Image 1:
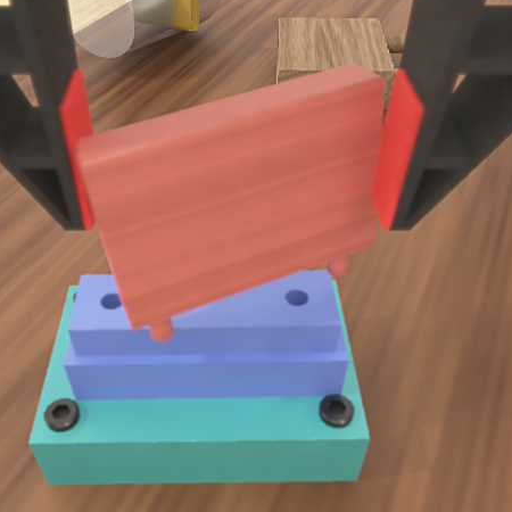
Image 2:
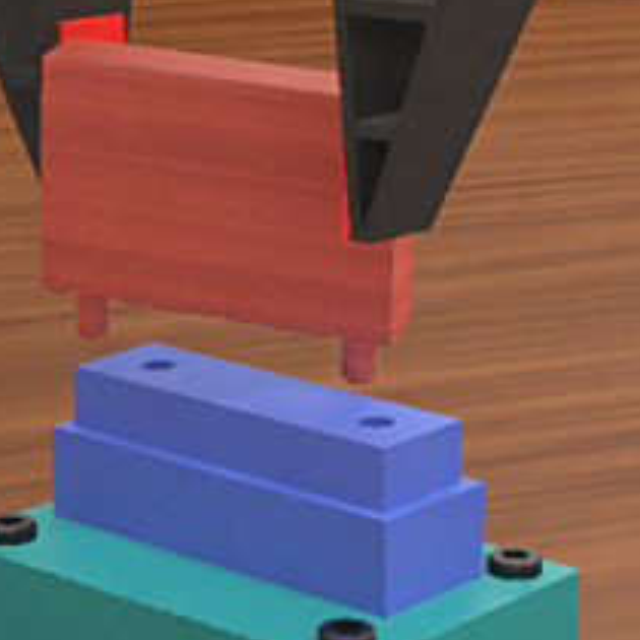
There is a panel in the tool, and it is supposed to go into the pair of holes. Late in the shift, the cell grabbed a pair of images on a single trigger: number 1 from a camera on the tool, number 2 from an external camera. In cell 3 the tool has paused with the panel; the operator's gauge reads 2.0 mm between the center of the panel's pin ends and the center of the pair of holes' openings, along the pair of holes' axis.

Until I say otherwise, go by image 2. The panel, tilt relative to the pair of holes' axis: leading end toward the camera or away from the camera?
Away

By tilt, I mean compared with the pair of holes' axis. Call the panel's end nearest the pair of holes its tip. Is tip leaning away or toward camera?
away

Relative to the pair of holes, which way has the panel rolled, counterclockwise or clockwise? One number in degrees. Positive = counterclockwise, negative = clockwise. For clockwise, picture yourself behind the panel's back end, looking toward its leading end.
+21

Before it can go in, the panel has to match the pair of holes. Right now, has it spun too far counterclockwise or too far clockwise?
counterclockwise

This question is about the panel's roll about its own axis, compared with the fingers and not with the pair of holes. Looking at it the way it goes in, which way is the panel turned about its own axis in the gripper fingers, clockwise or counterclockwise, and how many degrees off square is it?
21° counterclockwise

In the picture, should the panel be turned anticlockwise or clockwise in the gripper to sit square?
clockwise

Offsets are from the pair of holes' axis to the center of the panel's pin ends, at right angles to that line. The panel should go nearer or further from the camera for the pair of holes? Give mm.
Nearer, 8 mm.

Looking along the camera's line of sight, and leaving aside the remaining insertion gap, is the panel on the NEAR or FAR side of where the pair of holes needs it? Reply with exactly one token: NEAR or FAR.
FAR
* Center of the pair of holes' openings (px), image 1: x=204, y=298
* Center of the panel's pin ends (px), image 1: x=253, y=302
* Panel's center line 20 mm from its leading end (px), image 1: x=242, y=209
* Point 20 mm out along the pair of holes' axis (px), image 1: x=199, y=214
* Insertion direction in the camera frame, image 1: [0.03, 0.72, 0.69]
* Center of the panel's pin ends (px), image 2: x=222, y=356
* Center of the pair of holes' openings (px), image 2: x=262, y=392
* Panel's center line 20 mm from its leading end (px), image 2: x=226, y=203
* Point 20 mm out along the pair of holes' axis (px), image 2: x=263, y=229
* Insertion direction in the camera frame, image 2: [0.00, 0.98, 0.18]
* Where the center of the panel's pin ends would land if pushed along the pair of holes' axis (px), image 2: x=222, y=372
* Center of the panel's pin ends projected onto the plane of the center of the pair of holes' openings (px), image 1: x=253, y=309
